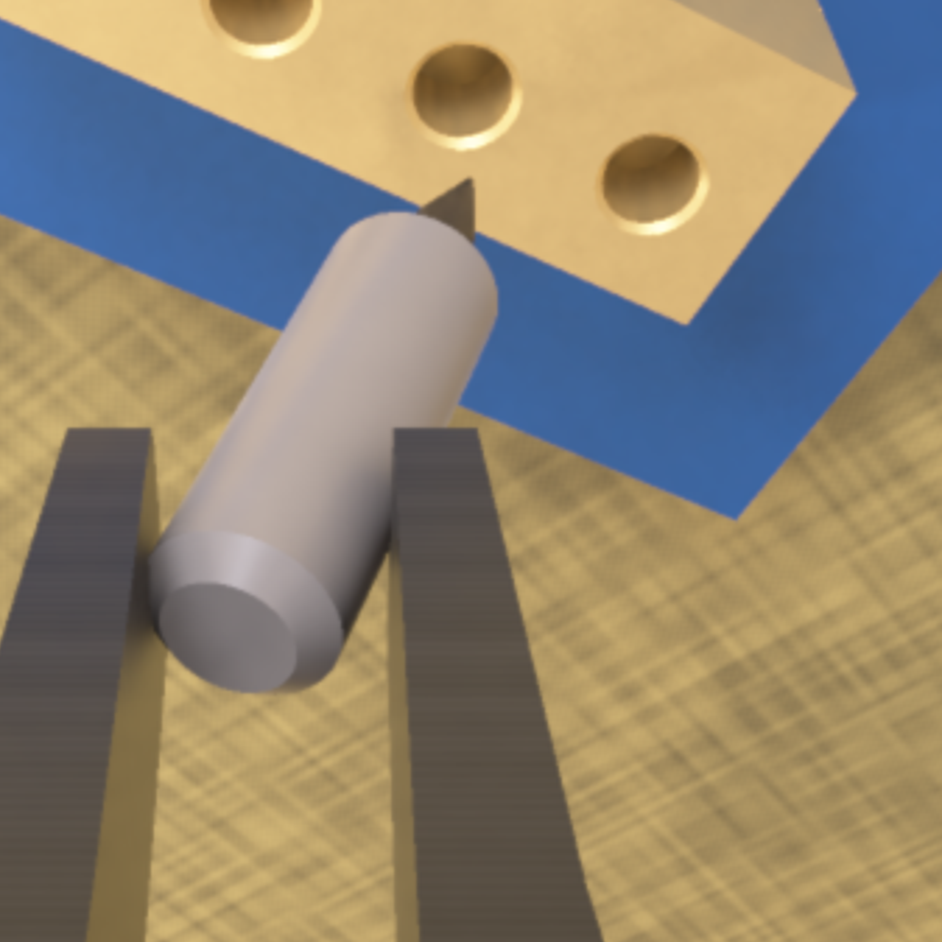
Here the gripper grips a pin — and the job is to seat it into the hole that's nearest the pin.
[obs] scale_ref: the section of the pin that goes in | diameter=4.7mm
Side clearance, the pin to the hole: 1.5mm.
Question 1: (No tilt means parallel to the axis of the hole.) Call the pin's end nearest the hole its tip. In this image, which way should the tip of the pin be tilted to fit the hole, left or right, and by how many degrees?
Left, 18 degrees

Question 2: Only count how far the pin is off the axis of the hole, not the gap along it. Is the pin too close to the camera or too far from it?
Too far

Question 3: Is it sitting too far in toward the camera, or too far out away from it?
Too far out away from it
